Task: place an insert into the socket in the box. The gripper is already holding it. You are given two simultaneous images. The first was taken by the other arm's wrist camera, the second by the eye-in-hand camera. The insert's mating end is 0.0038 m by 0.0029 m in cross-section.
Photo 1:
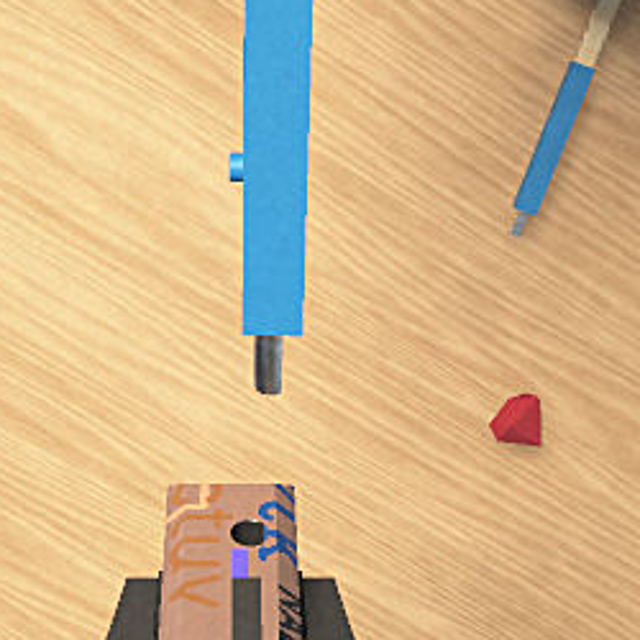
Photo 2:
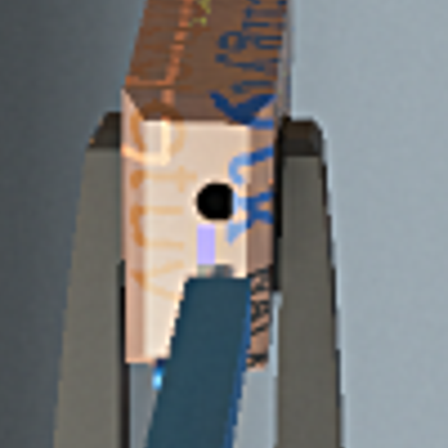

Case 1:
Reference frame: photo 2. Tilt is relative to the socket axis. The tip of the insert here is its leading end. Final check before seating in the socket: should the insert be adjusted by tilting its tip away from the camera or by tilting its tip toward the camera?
It should be adjusted by tilting its tip 7.7° toward the camera.
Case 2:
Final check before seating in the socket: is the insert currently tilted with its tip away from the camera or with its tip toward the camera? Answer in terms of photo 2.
It is tilted with its tip 7.7° away from the camera.
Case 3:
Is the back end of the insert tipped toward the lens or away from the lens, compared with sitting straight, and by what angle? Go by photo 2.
Toward the lens, 7.7°
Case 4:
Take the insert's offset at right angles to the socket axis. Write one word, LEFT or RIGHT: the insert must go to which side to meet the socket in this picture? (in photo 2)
LEFT
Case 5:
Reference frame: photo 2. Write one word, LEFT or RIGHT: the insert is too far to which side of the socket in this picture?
RIGHT
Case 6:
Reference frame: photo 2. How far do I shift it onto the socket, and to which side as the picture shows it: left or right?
1.9 mm to the left
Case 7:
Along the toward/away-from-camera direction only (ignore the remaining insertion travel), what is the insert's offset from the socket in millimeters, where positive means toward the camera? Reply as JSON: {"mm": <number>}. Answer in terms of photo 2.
{"mm": 1.4}
